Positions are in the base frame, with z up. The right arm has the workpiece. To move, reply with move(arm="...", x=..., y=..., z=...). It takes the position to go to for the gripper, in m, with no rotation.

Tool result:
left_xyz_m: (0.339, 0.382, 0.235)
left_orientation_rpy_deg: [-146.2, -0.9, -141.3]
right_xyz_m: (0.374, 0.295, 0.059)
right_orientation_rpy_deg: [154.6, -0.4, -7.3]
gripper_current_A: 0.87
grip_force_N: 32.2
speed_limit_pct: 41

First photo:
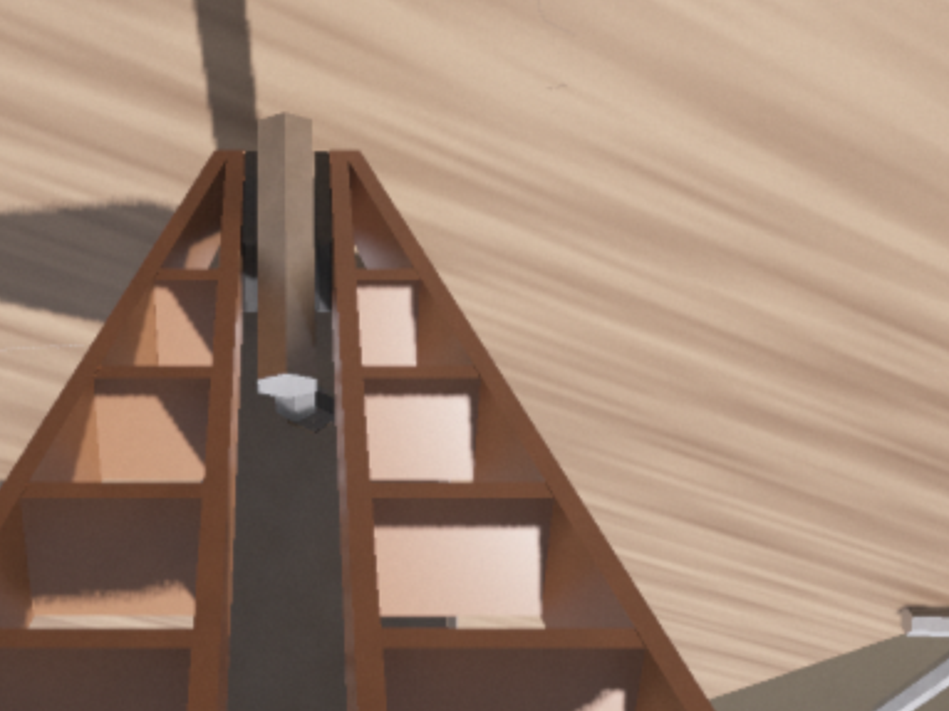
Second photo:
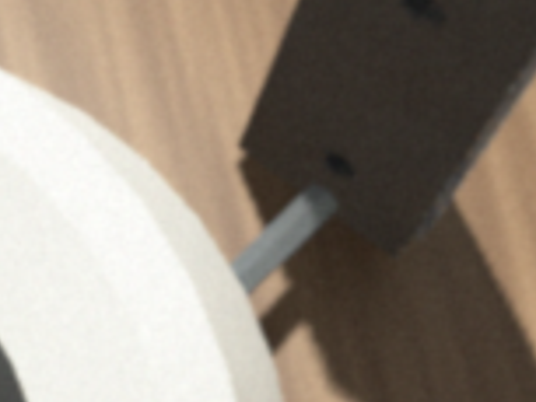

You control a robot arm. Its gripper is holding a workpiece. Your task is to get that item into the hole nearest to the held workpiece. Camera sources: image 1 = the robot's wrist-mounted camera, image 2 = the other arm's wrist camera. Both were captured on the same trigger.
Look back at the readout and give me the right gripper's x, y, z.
(0.374, 0.295, 0.059)
